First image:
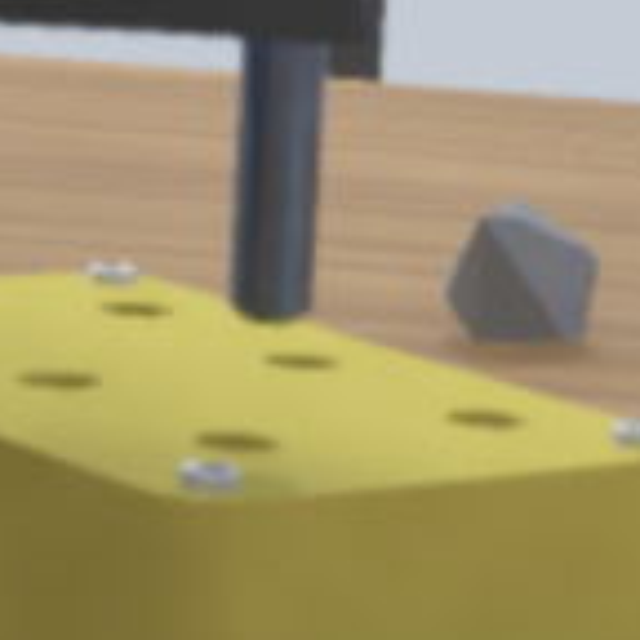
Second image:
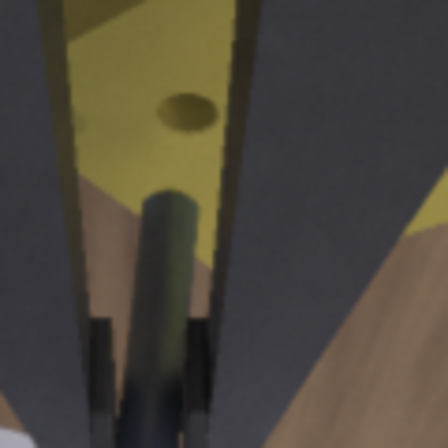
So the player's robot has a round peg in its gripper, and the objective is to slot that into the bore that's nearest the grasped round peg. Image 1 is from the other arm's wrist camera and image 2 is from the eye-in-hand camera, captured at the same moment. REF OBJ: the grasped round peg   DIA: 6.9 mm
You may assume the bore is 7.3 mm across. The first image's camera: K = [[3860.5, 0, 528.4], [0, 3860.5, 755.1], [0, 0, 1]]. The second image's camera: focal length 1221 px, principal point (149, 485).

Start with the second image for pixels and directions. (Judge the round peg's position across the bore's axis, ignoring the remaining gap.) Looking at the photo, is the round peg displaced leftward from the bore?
Yes
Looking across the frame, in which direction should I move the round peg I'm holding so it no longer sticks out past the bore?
To the right.
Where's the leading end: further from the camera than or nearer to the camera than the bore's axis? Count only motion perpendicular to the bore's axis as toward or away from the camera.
further
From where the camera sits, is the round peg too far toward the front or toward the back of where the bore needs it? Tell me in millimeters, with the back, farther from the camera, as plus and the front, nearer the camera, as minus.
+2.2 mm
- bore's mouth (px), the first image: (236, 440)
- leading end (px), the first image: (269, 318)
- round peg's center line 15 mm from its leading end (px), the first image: (279, 134)
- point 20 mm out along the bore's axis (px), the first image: (250, 197)
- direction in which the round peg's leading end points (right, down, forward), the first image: [-0.07, 0.94, 0.33]
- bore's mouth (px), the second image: (186, 115)
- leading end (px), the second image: (171, 200)
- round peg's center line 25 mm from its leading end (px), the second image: (152, 393)
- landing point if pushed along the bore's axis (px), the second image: (174, 126)
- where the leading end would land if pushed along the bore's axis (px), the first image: (262, 446)
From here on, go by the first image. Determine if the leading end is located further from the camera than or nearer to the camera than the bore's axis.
nearer
